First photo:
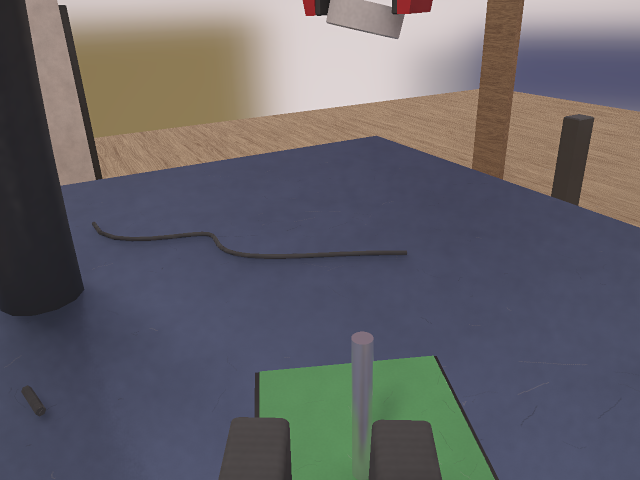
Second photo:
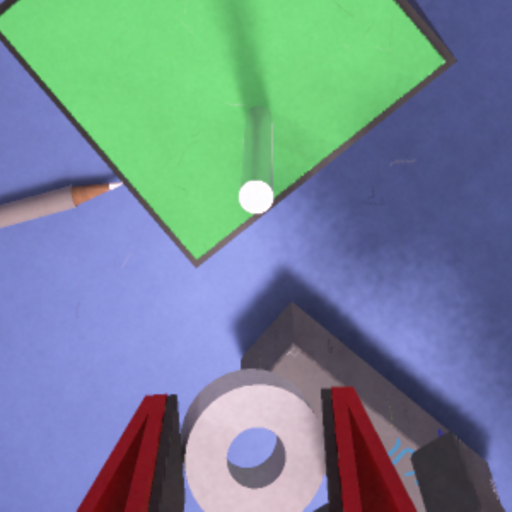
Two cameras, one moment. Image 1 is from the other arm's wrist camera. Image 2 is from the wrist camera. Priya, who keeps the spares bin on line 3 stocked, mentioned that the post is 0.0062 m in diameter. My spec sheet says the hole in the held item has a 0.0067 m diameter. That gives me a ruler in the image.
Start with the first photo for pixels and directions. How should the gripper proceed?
Swing the held item's back end 13° to the left and 2° toward the viewer, pivoting on its leading end. Shift the held item 0.7 mm away from the viewer. Then slide it straight on.
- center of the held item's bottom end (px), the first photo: (362, 31)
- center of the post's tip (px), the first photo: (362, 337)
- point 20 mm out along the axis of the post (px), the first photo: (362, 274)
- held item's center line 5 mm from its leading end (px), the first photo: (367, 6)
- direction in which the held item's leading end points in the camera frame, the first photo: [-0.20, 0.90, 0.38]
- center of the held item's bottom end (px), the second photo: (248, 438)
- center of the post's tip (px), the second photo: (256, 196)
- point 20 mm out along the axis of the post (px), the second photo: (254, 238)
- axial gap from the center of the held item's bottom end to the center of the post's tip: 79.6 mm
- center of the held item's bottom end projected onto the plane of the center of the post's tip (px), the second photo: (256, 201)
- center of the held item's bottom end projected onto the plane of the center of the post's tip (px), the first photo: (361, 339)
